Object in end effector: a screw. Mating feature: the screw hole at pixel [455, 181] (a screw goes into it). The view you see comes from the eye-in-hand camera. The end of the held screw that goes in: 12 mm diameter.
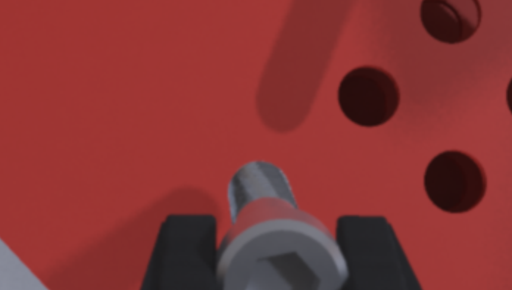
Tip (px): (258, 190)
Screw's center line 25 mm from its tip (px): (266, 223)
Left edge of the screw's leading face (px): (228, 190)
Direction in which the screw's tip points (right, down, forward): [-0.03, -0.06, 1.00]

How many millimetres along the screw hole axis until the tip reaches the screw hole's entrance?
Unclear when looking along the axis: about 9 to 34 mm. A look from the side would help.
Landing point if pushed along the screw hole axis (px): (256, 191)

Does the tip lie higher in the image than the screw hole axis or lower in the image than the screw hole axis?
Lower

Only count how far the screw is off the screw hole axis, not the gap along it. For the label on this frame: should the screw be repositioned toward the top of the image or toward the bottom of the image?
Top

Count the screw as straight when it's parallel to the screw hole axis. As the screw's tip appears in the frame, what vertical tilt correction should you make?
Tip tilted down

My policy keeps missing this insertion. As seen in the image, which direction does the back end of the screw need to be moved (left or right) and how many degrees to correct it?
Left, 2 degrees

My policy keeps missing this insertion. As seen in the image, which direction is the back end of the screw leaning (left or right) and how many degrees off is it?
Right, 2 degrees
